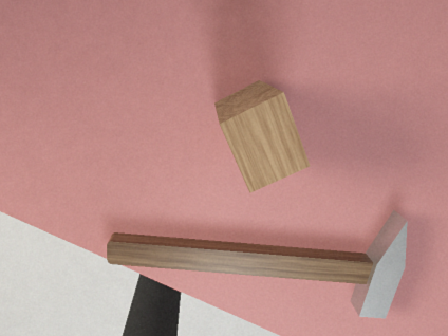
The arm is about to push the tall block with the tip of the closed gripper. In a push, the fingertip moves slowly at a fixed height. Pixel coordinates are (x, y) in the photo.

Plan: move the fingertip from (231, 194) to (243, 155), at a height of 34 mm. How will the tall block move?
It slides along with almost no turn.
